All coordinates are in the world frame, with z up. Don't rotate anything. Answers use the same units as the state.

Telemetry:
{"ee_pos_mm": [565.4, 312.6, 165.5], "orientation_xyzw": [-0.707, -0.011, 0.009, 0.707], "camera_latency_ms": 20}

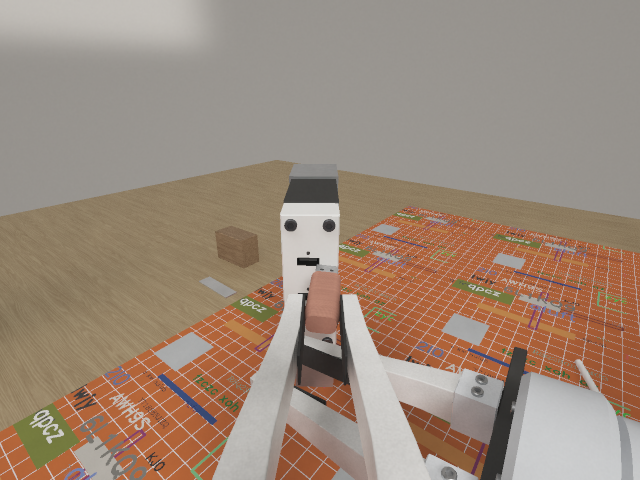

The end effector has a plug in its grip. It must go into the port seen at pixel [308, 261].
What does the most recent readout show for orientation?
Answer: [-0.707, -0.011, 0.009, 0.707]
